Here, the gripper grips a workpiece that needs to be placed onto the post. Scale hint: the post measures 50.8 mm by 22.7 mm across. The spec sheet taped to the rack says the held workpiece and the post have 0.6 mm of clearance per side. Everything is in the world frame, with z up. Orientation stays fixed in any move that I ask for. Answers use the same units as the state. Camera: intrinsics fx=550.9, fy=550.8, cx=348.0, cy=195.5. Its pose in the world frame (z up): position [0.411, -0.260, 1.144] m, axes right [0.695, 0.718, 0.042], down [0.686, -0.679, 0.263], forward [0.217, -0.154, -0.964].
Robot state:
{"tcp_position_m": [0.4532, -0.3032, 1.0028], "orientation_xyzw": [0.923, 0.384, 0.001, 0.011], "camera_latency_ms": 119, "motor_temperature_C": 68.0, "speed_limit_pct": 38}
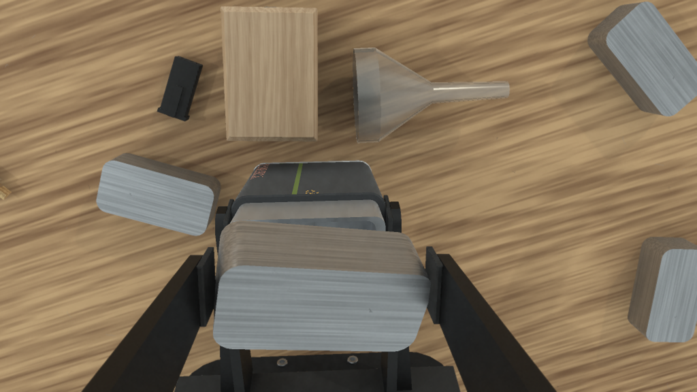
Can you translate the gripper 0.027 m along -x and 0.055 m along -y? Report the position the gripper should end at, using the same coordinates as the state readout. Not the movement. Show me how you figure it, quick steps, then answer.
Now at [0.4532, -0.3032, 1.0028]
Move by [-0.0270, -0.0550, 0.0000]
x: 0.4532 - 0.0270 = 0.4262
y: -0.3032 - 0.0550 = -0.3582
z: 1.0028 + 0.0000 = 1.0028
Answer: [0.4262, -0.3582, 1.0028]
